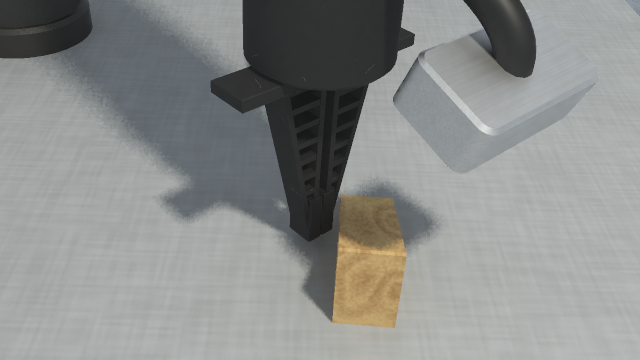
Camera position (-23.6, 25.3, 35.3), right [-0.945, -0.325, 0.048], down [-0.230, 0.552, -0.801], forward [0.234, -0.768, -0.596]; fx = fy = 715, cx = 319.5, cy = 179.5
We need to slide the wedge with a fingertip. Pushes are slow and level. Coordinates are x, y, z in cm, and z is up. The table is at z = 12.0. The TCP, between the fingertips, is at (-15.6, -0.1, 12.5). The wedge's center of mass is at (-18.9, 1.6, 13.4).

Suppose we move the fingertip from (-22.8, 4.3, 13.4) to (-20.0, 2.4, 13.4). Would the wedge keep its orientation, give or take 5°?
No.
